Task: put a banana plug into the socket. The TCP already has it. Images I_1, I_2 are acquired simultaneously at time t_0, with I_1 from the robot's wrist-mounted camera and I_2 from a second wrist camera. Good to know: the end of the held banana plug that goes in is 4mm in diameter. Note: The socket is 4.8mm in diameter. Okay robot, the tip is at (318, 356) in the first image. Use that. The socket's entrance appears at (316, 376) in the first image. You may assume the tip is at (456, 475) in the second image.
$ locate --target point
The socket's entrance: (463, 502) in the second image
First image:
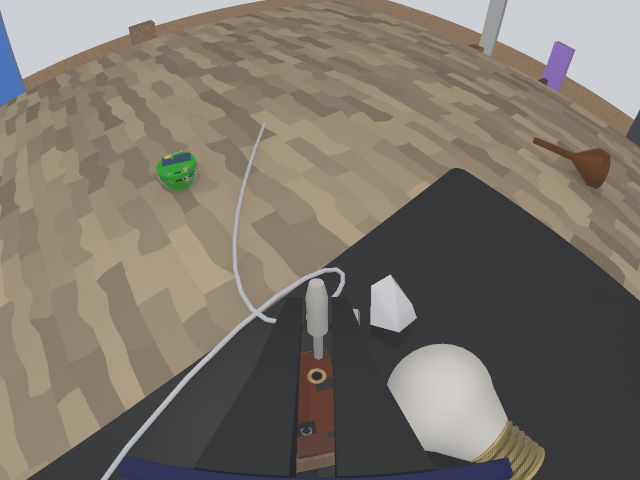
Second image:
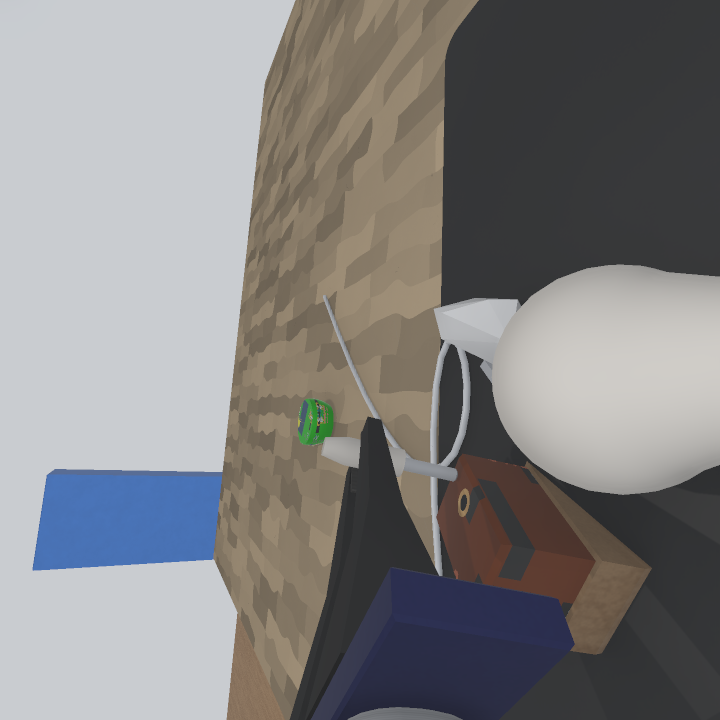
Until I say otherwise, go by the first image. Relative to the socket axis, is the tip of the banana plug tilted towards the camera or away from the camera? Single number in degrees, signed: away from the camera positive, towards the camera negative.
-1

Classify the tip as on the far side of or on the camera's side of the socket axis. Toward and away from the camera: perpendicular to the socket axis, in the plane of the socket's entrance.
far side

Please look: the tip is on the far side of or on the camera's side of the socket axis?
far side
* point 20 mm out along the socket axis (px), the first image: (315, 346)
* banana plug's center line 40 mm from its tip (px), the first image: (316, 288)
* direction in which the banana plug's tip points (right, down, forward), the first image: [0.02, 0.85, 0.53]
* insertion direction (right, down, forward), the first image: [0.03, 0.84, 0.54]
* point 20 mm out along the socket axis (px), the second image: (398, 489)
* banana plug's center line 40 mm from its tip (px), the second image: (331, 447)
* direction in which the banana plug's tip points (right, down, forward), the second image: [0.96, 0.24, 0.15]
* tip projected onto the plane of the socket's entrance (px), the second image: (458, 475)
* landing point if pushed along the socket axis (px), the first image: (318, 357)

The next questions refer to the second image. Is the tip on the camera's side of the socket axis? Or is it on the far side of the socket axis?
far side

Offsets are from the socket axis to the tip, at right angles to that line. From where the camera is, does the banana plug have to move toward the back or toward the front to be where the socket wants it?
front
